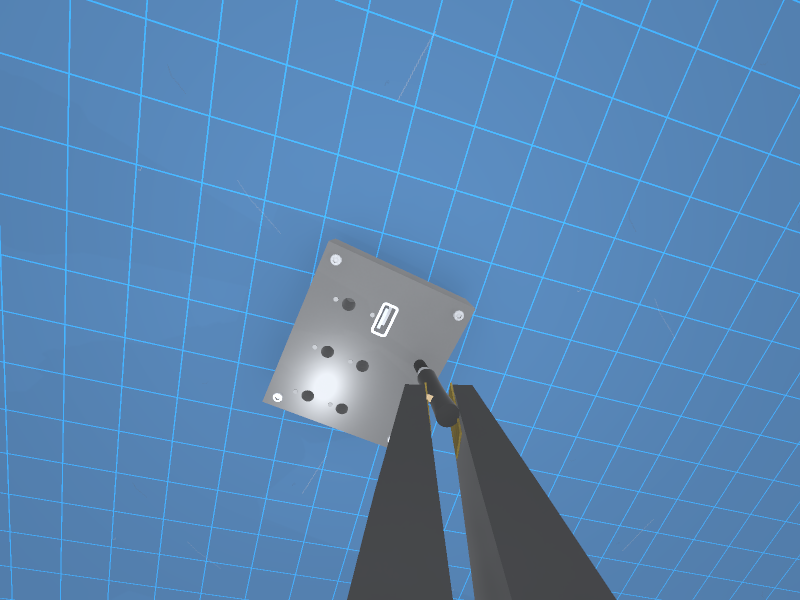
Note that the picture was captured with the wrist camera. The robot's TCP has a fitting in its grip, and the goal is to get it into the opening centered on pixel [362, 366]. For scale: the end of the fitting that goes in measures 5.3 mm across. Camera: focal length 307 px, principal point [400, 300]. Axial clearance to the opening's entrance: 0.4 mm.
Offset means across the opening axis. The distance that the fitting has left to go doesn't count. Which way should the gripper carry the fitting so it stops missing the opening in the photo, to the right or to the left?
It should carry it to the left.
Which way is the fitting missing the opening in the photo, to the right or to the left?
It's missing it to the right.
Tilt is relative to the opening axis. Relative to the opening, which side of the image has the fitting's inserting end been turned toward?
Left
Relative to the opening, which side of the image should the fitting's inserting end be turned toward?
Right
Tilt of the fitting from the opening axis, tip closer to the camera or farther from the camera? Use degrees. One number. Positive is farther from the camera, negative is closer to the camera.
+4
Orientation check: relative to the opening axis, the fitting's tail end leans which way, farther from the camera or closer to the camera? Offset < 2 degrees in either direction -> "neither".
Closer
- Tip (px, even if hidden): [419, 364]
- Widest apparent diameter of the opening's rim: 13 px
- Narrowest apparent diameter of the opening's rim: 12 px
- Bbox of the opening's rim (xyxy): [356, 360, 368, 371]
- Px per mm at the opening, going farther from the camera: 2.1
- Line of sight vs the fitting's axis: 25 degrees
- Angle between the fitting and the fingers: 21 degrees
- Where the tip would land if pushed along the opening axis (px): [419, 363]
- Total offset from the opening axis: 24.8 mm
